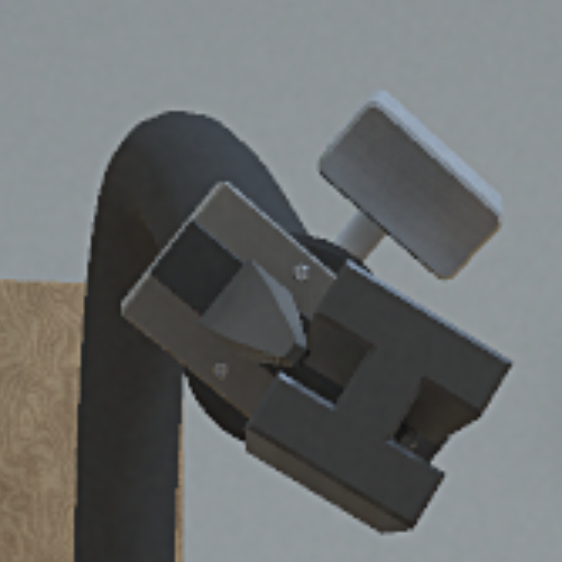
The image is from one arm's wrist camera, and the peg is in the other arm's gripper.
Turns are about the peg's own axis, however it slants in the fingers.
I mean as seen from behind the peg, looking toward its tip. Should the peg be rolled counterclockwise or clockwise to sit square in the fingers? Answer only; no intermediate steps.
Counterclockwise

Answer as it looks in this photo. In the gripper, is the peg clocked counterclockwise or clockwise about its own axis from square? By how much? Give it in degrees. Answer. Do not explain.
7° counterclockwise

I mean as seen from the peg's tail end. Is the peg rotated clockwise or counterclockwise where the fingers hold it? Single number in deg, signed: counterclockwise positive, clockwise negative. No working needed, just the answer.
-7

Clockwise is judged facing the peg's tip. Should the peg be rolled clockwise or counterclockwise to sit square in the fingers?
Clockwise
